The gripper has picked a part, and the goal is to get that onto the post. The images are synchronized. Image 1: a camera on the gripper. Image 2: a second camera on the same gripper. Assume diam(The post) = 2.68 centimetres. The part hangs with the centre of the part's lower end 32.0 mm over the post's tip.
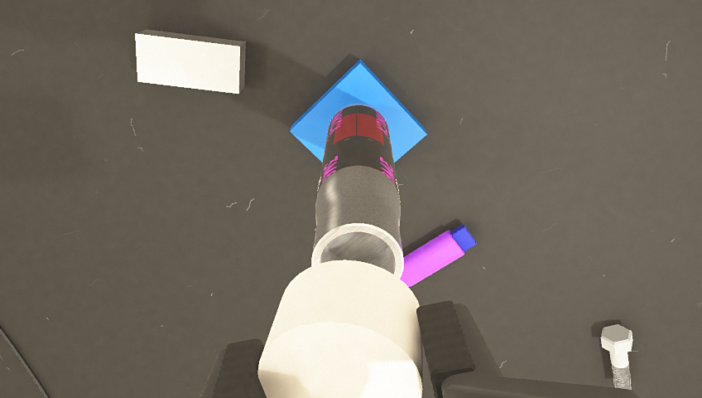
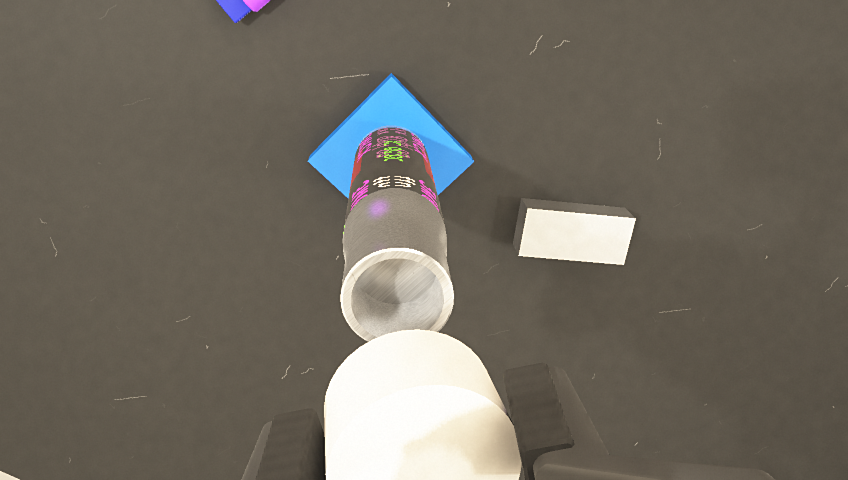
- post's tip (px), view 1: (357, 265)
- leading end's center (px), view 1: (350, 317)
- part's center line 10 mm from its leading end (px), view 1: (345, 349)
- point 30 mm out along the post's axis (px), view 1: (357, 333)
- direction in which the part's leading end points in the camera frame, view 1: [0.12, -0.48, 0.87]
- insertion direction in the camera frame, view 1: [0.01, -0.43, 0.90]
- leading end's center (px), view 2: (409, 405)
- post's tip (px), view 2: (397, 300)
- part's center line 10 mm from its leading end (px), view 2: (417, 436)
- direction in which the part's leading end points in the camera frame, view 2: [-0.16, -0.32, 0.94]
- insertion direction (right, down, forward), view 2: [-0.06, -0.38, 0.92]
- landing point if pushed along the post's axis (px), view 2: (404, 322)
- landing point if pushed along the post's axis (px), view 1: (352, 247)
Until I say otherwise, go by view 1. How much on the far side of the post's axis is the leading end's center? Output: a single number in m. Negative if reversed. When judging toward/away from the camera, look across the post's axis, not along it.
-0.0060
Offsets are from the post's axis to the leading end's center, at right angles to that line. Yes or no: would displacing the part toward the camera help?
No
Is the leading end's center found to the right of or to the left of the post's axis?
left
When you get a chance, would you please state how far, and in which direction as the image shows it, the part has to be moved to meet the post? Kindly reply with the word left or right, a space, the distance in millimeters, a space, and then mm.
right 1.6 mm
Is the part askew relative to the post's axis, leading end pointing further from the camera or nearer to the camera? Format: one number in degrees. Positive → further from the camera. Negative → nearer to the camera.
-4
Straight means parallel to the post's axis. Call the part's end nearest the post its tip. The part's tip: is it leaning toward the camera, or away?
toward
